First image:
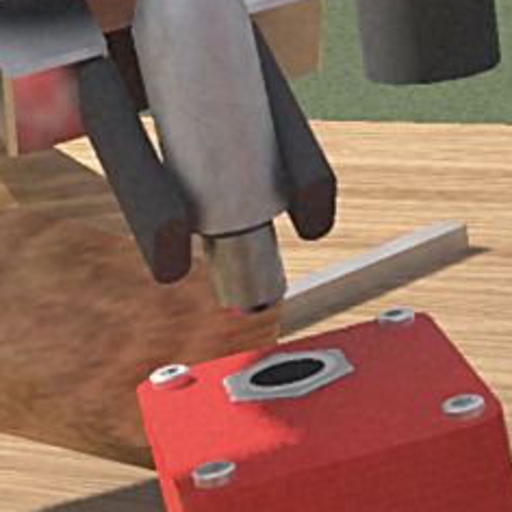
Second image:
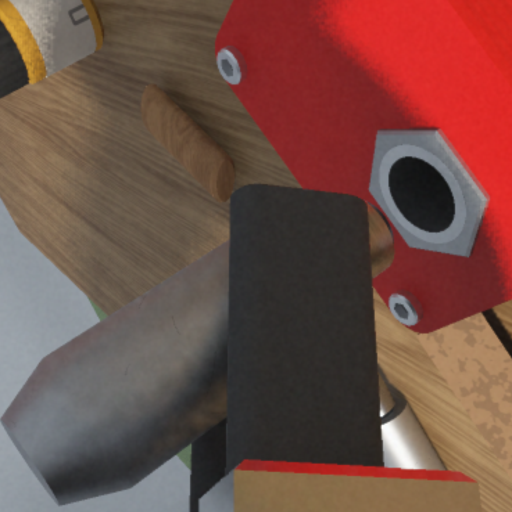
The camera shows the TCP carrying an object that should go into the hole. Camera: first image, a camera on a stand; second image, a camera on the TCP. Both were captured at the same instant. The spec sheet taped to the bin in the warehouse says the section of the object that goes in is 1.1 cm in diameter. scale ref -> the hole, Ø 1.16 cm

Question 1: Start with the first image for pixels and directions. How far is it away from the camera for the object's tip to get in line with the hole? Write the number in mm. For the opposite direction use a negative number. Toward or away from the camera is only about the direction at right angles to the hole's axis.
0.4
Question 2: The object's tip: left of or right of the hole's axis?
Left
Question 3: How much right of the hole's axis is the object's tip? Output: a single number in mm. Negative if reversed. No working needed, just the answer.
-2.5
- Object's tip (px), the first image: [254, 306]
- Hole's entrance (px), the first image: [287, 372]
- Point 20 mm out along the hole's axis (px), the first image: [257, 246]
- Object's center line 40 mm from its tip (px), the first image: [194, 42]
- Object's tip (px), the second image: [370, 227]
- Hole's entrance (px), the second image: [420, 195]
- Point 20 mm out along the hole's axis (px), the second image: [315, 267]
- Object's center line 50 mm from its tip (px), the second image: [34, 459]
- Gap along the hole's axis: 11.4 mm
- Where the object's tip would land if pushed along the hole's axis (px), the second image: [429, 186]
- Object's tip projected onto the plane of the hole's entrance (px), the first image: [271, 377]
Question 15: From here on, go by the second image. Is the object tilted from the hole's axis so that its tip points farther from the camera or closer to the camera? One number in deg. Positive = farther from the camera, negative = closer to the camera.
-1
